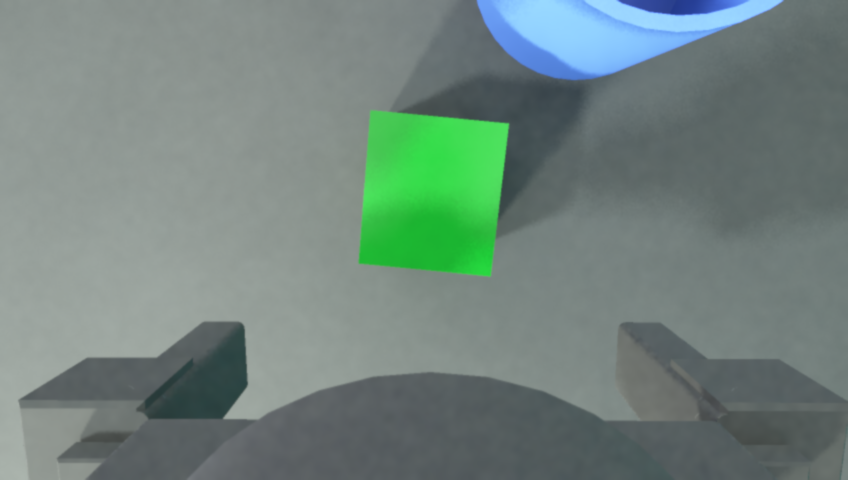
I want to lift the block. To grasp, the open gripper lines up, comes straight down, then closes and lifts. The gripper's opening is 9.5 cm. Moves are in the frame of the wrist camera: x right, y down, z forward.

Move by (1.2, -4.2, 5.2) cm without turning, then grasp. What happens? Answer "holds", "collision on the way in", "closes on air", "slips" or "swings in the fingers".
holds
